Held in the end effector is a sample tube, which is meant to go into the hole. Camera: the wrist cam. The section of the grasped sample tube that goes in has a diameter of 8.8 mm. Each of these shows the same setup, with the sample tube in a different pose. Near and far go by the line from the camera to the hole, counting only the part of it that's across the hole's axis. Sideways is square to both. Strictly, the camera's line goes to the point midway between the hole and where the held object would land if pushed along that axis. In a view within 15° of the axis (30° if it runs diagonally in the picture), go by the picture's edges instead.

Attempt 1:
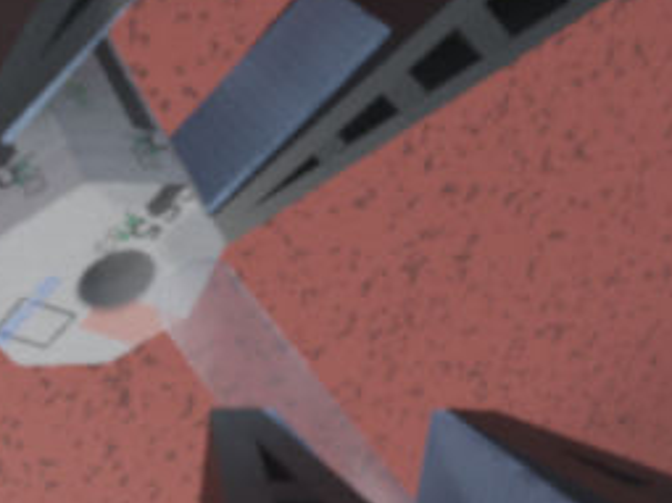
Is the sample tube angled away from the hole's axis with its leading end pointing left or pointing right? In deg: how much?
8° left

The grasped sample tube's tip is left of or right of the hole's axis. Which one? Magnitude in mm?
6.6 mm right

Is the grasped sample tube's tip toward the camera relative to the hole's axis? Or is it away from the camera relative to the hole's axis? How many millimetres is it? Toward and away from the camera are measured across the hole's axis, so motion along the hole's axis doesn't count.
4.5 mm toward
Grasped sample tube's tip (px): [188, 285]
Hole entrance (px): [118, 282]
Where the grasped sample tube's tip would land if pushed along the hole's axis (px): [161, 232]

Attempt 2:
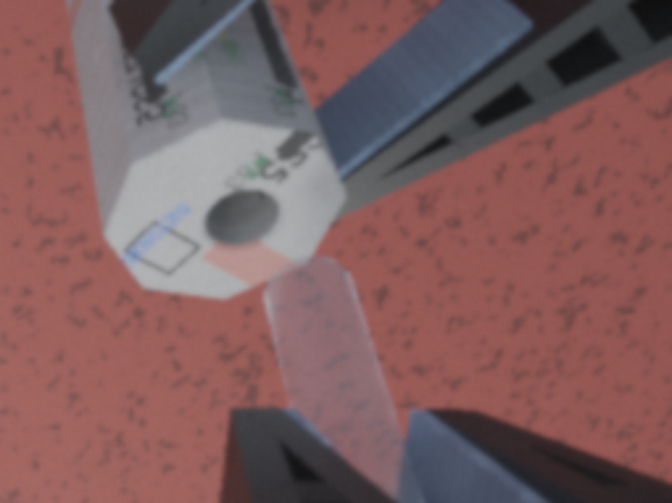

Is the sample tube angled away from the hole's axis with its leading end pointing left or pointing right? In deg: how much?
2° right

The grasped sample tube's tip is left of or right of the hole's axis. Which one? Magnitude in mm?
4.5 mm right

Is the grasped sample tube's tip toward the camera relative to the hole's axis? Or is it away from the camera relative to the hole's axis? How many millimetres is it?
9.4 mm toward
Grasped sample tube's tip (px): [305, 284]
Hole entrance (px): [242, 220]
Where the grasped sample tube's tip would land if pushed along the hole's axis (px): [262, 154]

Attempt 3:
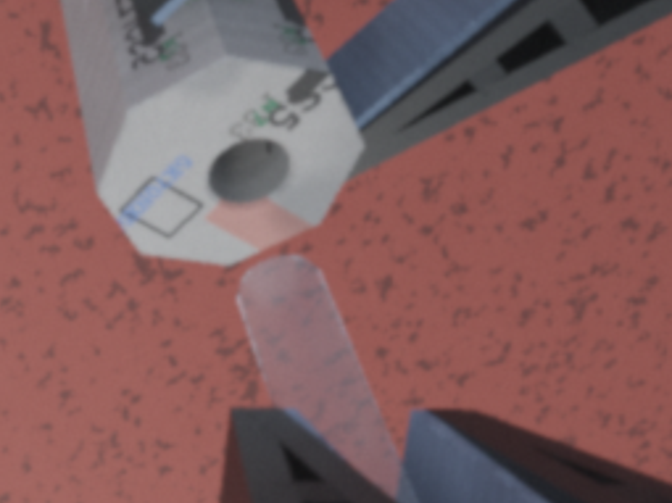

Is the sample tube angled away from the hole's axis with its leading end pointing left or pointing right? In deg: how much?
1° left

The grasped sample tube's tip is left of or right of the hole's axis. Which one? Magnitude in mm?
0.9 mm left

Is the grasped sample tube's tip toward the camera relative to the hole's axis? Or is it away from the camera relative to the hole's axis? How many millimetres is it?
1.3 mm away
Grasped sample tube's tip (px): [277, 283]
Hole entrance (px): [249, 174]
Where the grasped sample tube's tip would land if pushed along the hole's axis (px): [244, 185]

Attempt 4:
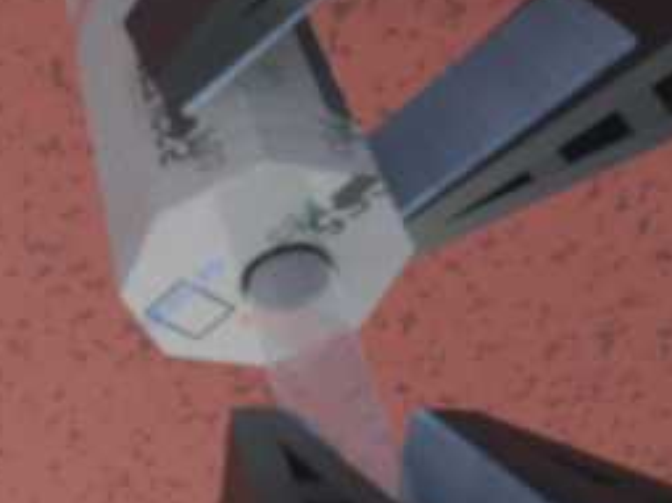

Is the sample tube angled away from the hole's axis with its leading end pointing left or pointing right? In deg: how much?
0°

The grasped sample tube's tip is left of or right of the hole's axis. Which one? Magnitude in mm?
0.0 mm

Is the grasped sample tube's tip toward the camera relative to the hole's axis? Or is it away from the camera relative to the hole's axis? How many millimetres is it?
0.0 mm
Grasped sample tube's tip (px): [287, 279]
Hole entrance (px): [287, 278]
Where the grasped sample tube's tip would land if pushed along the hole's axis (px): [287, 278]

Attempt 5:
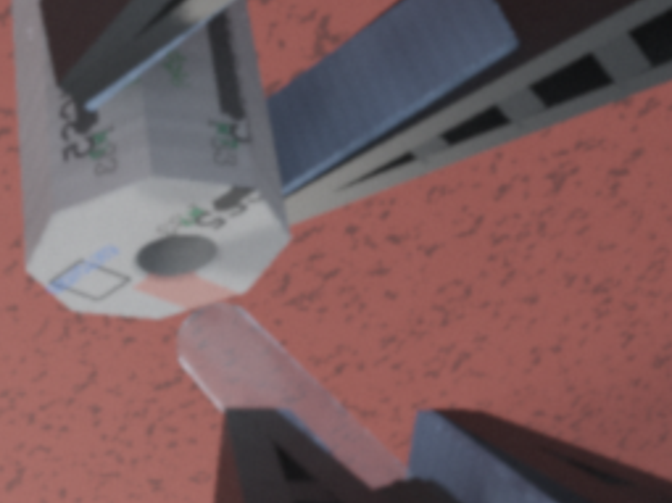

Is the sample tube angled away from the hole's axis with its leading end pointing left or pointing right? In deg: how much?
21° left

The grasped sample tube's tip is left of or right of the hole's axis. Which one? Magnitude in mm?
2.6 mm right

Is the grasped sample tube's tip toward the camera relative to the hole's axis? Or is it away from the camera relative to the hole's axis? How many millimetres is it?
1.1 mm toward
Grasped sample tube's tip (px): [210, 335]
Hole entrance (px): [176, 258]
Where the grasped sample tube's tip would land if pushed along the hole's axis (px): [199, 250]

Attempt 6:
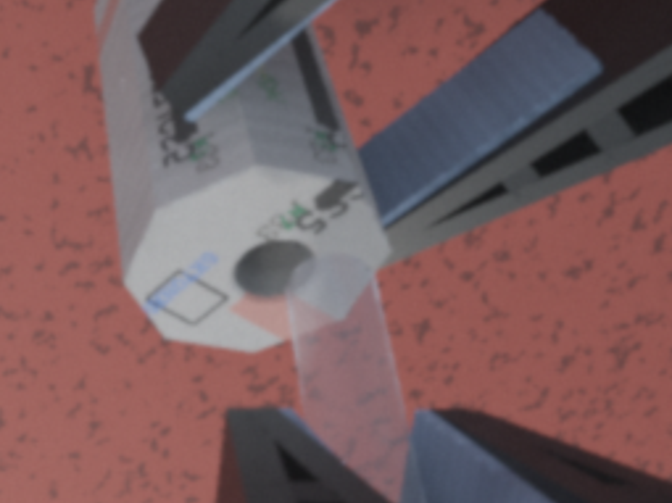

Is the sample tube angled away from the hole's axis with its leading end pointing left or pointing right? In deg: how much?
4° right

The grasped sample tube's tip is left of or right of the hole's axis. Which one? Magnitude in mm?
5.2 mm right

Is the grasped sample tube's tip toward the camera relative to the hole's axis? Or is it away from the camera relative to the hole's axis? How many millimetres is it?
6.4 mm toward
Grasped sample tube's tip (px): [329, 281]
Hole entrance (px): [275, 272]
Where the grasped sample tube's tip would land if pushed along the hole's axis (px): [311, 220]

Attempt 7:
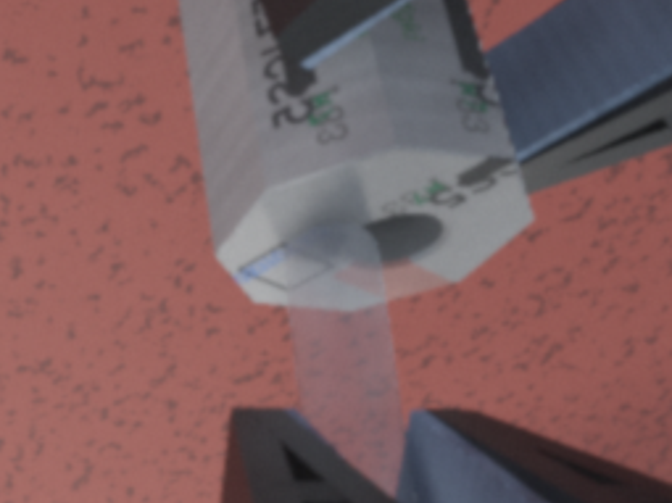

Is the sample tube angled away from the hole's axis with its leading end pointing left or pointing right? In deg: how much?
3° right

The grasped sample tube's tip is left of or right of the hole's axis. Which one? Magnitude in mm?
5.9 mm left

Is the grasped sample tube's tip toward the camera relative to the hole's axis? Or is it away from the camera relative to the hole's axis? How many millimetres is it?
3.0 mm toward
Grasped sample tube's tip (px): [328, 245]
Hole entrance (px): [394, 242]
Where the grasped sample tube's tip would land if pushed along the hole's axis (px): [328, 242]

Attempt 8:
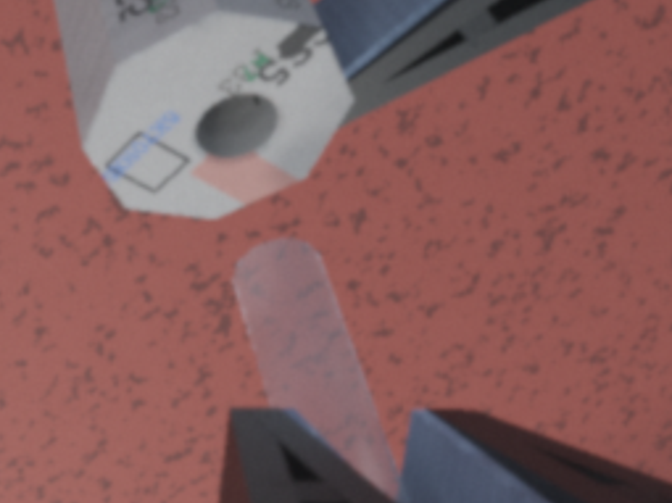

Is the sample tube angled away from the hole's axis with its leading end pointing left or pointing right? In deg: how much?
0°

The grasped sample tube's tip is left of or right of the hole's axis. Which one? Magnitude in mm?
0.7 mm left

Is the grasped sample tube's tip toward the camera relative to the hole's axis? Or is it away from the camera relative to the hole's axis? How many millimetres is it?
1.4 mm away
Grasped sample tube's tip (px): [274, 264]
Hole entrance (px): [237, 129]
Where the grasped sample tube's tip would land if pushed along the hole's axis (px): [234, 140]
